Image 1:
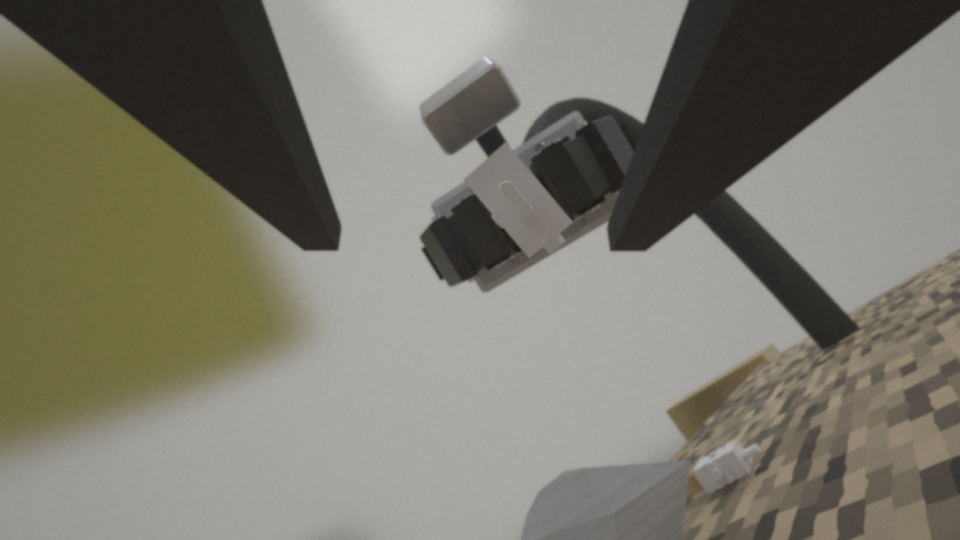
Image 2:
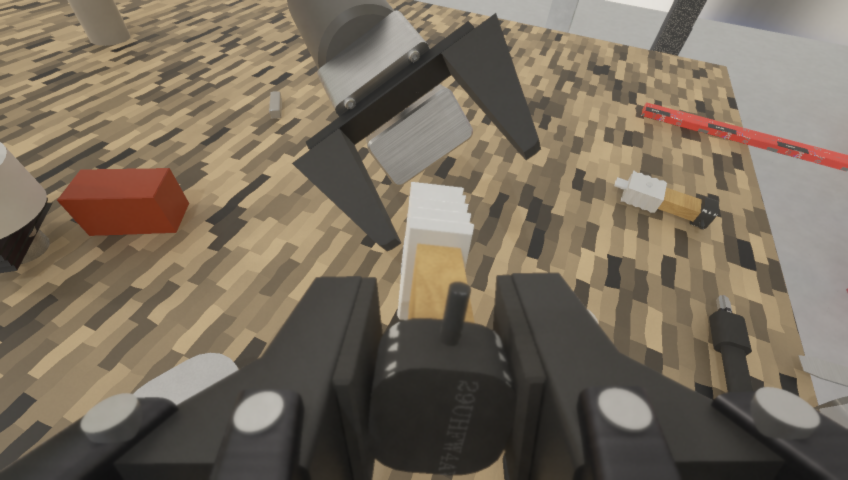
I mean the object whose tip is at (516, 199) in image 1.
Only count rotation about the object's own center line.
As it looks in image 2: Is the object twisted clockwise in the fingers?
yes

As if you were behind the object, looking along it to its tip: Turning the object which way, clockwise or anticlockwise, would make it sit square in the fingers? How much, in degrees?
anticlockwise, 9°

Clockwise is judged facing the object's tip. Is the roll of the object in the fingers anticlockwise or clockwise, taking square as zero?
anticlockwise

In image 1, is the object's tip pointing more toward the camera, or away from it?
toward
